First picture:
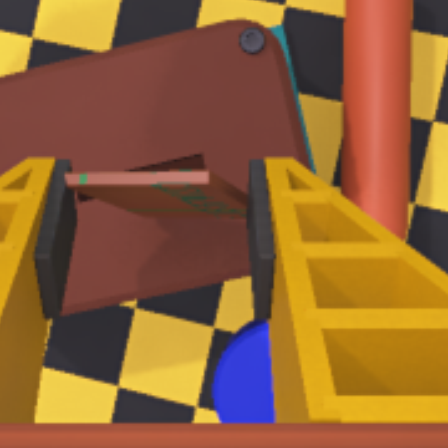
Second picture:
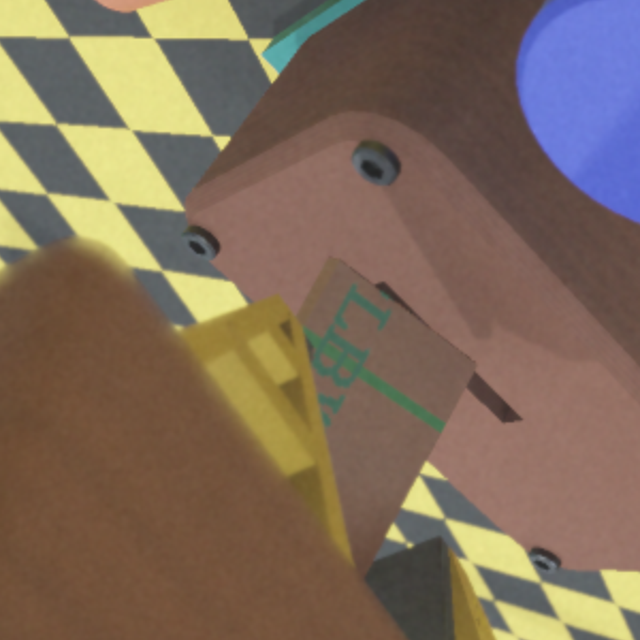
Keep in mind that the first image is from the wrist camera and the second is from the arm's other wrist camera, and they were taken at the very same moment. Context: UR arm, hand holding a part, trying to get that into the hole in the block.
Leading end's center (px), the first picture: (205, 212)
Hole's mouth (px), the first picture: (139, 178)
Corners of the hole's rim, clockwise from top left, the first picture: (74, 182), (202, 153), (207, 173), (78, 203)
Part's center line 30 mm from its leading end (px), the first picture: (138, 180)
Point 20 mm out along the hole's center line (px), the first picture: (118, 180)
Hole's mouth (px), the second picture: (446, 355)
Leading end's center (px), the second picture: (407, 312)
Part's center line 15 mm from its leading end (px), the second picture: (342, 432)
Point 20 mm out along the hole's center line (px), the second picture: (368, 488)
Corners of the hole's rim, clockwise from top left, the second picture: (363, 287), (383, 281), (524, 420), (502, 423)
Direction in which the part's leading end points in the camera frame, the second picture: [0.47, -0.88, 0.09]
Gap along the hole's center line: 5.1 mm
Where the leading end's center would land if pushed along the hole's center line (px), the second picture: (428, 278)
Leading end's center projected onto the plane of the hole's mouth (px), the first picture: (207, 211)
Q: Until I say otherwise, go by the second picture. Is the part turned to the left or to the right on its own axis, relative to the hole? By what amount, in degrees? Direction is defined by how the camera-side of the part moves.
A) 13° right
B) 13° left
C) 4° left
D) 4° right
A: A
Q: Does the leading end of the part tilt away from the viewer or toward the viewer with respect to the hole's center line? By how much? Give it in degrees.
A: Toward, 19°
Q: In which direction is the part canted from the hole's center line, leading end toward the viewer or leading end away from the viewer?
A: Toward
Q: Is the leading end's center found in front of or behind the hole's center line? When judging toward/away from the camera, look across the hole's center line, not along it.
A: In front
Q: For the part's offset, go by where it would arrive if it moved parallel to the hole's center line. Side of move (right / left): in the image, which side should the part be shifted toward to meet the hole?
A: Right
